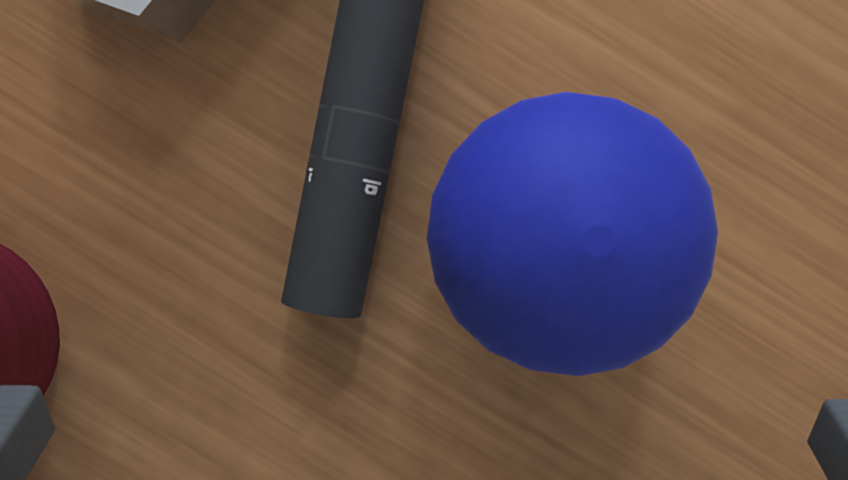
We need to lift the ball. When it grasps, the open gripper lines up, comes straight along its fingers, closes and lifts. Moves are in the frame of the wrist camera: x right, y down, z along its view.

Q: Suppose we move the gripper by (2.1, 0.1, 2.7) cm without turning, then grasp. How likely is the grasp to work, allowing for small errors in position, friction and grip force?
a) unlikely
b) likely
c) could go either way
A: a

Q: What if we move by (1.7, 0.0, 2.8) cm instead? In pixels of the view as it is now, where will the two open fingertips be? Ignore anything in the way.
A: (223, 372) and (827, 381)
